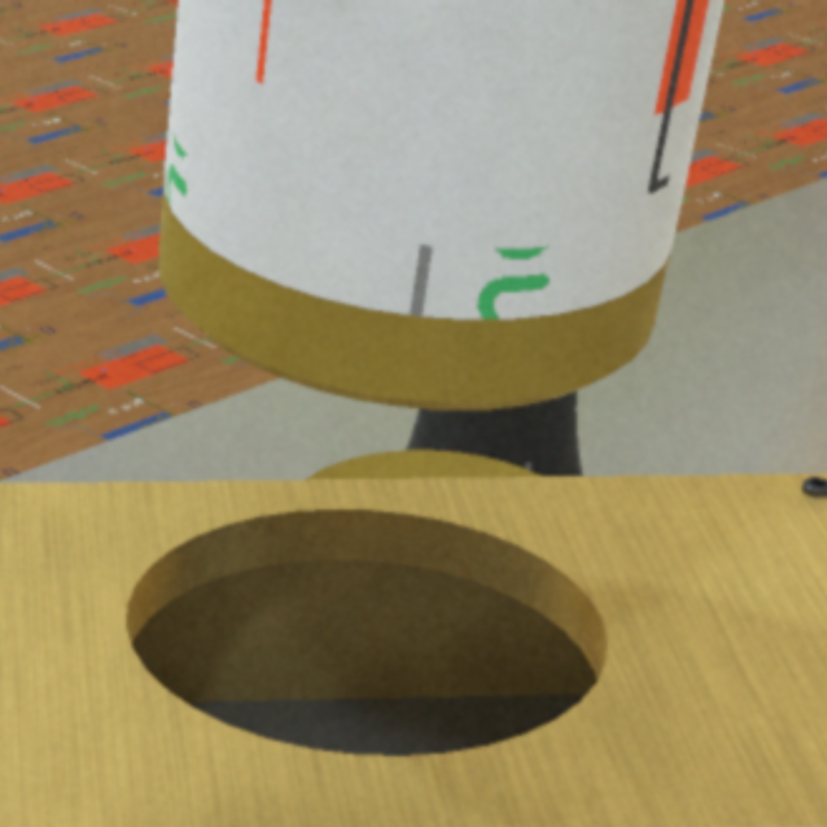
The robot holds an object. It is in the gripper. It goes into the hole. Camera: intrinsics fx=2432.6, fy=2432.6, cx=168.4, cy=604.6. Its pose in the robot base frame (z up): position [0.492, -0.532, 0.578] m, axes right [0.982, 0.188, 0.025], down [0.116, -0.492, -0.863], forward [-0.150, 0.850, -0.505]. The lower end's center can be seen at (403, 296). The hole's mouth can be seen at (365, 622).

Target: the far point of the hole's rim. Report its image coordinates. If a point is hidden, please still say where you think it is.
(374, 510)
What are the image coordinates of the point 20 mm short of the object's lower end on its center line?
(428, 127)
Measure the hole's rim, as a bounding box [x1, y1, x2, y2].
[126, 509, 606, 755]
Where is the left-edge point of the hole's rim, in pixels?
(128, 603)
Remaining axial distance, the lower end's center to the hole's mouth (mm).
42.5 mm
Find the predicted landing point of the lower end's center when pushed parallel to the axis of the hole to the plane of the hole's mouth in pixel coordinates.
(377, 626)
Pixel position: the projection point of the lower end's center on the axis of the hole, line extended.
(390, 292)
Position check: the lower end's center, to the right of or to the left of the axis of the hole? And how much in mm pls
1.4 mm right
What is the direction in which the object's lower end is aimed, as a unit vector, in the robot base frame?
[-0.06, 0.05, -1.00]
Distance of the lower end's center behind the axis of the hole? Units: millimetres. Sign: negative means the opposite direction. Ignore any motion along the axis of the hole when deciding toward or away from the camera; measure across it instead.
-0.9
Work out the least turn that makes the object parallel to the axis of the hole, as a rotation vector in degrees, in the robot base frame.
[-3, -4, 0]
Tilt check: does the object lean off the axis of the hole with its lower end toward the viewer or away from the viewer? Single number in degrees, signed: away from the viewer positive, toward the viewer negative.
3.1
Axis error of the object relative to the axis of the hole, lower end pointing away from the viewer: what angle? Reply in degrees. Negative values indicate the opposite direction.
3.1
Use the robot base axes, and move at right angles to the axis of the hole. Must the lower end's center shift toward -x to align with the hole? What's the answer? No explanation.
yes
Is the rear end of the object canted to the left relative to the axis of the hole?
no
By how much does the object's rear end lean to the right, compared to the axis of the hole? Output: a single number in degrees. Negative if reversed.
3.4
